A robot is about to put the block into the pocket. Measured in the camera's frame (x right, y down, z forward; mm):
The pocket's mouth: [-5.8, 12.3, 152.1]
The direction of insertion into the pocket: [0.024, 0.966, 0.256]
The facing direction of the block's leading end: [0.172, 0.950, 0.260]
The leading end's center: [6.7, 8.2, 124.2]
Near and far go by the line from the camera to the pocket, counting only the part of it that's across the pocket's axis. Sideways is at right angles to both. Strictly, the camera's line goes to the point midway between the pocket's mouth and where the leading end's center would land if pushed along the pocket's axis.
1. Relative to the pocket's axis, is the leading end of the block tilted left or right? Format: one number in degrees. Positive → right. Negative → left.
9
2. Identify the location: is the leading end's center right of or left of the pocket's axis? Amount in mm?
right, 13 mm
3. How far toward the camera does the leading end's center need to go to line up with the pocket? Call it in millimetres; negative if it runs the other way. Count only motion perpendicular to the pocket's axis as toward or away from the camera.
-26
